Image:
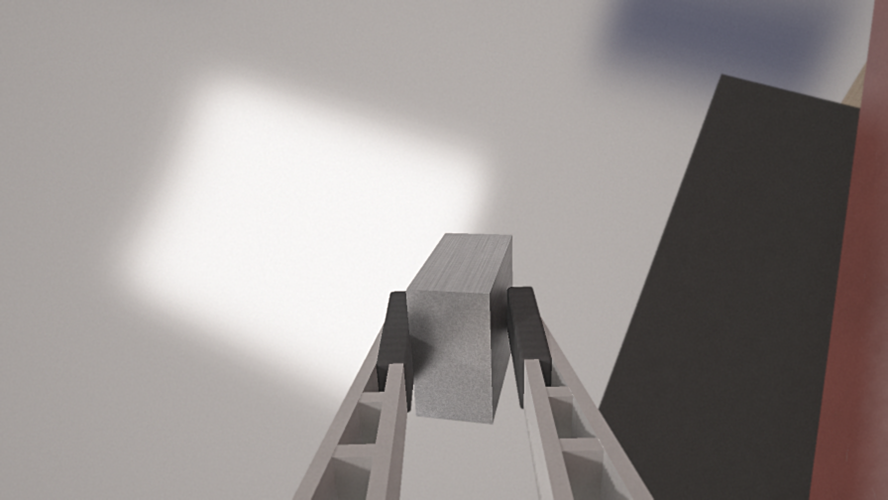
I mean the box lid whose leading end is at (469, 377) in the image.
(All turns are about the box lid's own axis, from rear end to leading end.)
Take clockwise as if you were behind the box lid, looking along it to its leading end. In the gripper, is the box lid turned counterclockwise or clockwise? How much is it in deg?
clockwise, 13 degrees
